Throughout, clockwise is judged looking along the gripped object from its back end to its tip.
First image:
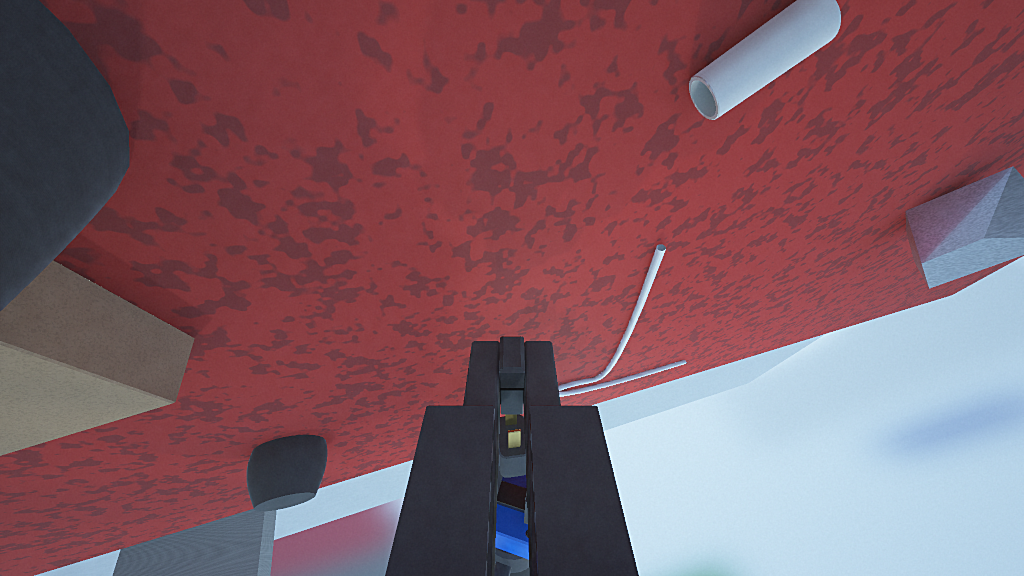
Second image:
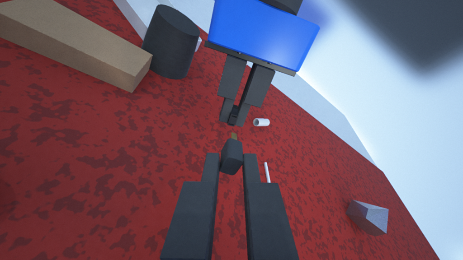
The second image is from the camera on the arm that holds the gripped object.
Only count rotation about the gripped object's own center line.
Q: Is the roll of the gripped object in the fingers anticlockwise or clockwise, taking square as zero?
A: clockwise
